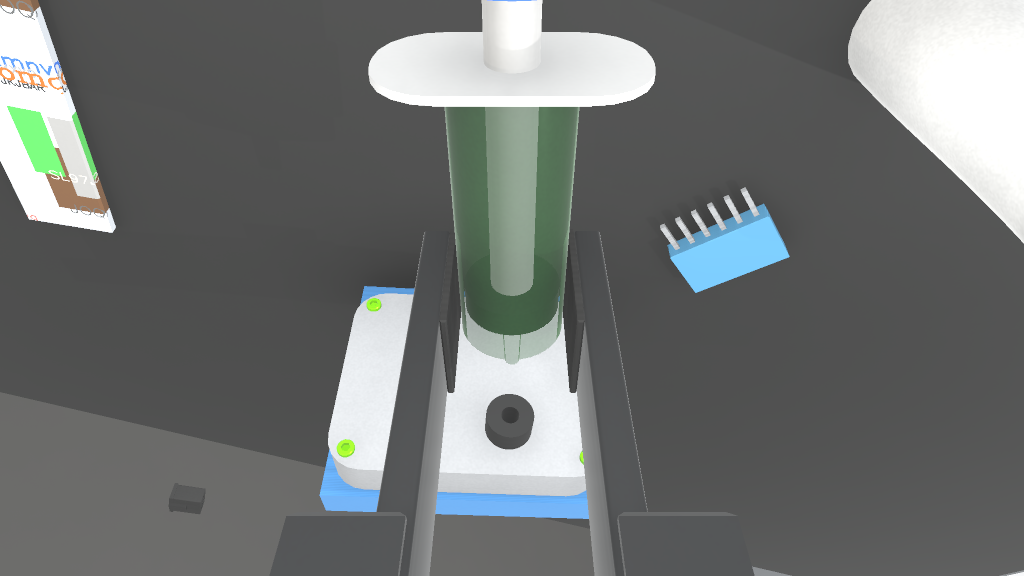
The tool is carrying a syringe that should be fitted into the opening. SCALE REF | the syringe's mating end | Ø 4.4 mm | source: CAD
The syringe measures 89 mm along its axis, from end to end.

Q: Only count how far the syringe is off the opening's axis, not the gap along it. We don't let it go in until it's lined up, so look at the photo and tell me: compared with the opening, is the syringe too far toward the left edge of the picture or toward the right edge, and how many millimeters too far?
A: Toward the left edge, 1.6 mm

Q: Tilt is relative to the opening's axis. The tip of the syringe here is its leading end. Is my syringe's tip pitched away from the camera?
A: No.

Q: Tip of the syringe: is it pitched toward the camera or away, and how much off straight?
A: Toward, 5.9°

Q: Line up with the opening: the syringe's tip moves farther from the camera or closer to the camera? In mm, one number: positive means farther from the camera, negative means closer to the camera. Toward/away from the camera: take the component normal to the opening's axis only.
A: -2.9

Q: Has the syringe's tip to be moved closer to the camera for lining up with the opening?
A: yes
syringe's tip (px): (512,358)
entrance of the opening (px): (510,415)
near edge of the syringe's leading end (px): (511,364)
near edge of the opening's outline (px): (509,423)
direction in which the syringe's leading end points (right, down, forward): [0.00, 0.73, 0.68]
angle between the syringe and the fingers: 90.0 degrees
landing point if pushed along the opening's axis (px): (505,404)
